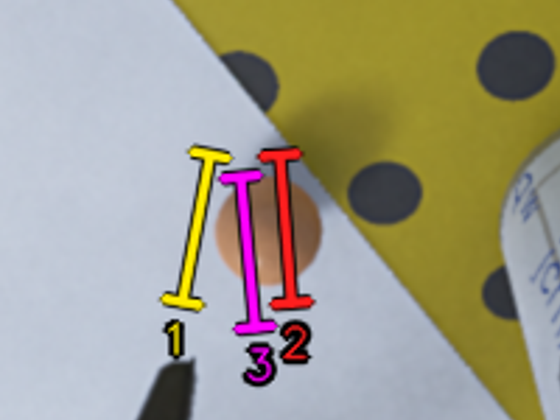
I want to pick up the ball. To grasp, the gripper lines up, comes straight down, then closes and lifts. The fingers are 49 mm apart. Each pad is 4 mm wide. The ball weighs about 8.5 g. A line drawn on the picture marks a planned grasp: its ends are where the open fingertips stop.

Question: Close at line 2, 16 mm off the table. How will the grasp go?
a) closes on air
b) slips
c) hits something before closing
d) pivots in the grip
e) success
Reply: e
